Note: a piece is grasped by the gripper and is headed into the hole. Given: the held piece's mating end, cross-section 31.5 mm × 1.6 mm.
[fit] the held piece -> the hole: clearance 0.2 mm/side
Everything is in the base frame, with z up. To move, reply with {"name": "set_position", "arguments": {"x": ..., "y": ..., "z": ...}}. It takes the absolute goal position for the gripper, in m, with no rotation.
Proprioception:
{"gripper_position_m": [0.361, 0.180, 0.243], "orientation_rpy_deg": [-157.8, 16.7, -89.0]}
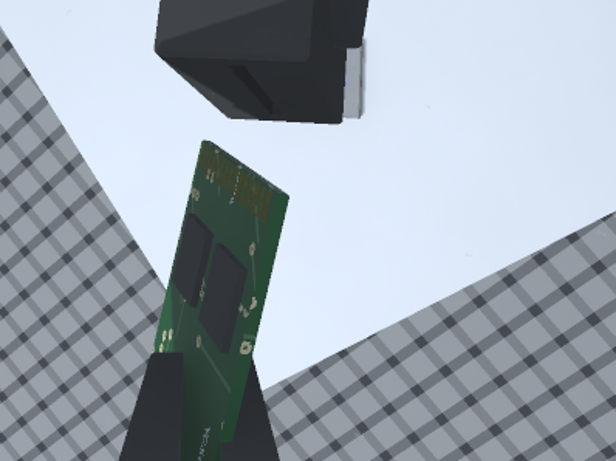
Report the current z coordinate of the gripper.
0.243 m
